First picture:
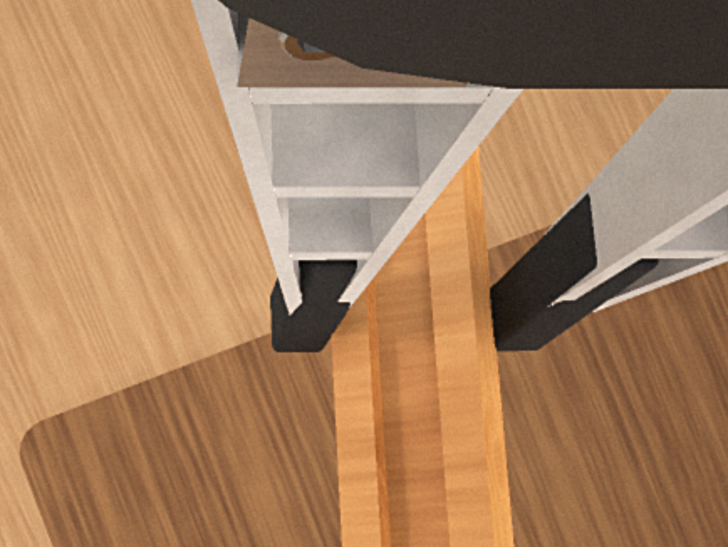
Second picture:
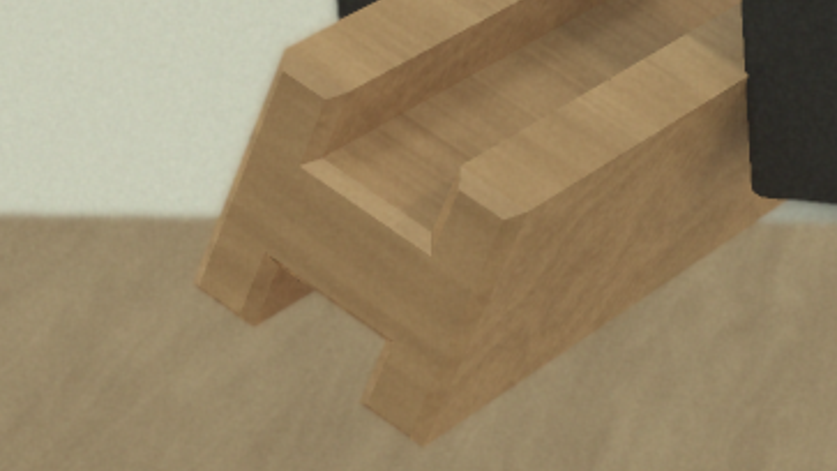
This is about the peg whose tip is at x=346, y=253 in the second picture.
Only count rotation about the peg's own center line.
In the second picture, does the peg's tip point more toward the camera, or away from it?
toward

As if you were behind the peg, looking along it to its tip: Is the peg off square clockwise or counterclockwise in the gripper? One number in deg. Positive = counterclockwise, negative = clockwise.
28
